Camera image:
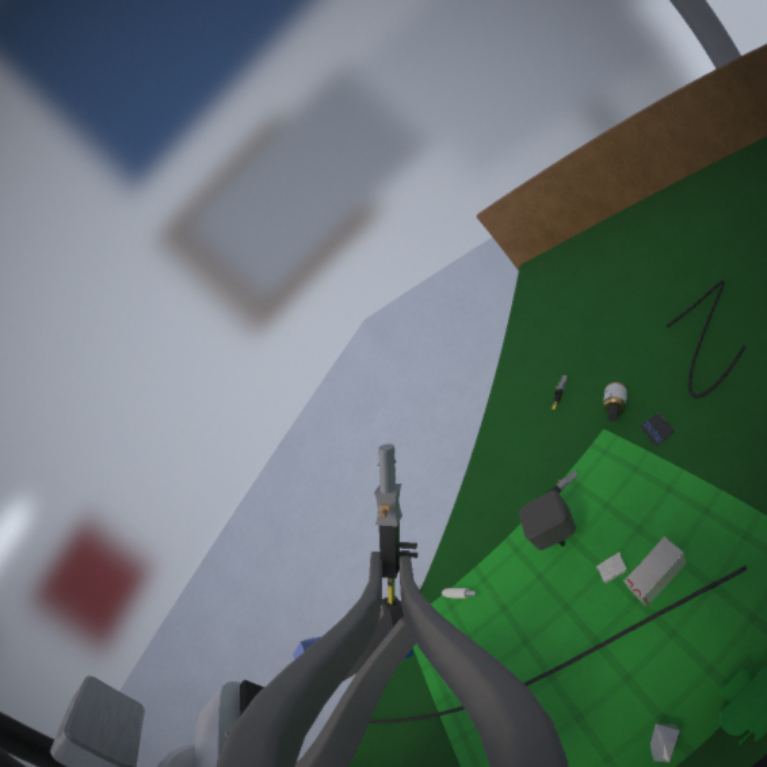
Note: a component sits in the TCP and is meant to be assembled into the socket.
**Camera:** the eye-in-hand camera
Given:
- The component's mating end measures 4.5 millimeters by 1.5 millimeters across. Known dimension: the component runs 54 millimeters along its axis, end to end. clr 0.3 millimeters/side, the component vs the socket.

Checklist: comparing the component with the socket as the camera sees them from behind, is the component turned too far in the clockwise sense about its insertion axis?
Yes

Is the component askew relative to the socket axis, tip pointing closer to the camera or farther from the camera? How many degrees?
6° farther

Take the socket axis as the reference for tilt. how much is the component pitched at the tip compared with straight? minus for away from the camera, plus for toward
-6°

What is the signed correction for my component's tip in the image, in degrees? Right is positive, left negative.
8°

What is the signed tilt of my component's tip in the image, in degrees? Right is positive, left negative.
-8°
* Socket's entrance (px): (392, 602)
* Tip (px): (391, 600)
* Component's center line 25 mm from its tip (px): (389, 537)
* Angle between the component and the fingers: 90°
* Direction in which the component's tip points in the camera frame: [0.06, 1.00, 0.06]
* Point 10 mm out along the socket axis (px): (387, 577)
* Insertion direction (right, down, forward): [0.20, 0.98, -0.03]
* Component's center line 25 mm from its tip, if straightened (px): (377, 535)
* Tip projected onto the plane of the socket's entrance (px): (391, 602)
